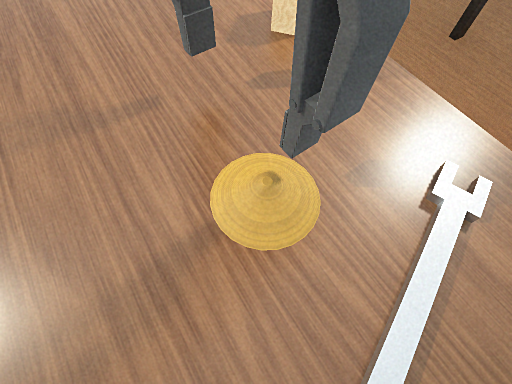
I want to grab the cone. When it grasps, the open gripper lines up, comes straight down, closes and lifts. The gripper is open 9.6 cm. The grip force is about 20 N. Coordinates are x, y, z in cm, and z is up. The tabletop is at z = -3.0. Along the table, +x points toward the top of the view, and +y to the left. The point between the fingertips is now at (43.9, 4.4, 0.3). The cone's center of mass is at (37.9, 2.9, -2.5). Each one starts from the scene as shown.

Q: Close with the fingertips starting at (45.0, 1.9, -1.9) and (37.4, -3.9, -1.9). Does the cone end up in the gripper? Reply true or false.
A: false

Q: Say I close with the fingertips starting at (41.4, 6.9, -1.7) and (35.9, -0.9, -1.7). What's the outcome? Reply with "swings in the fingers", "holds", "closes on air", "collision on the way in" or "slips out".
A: slips out
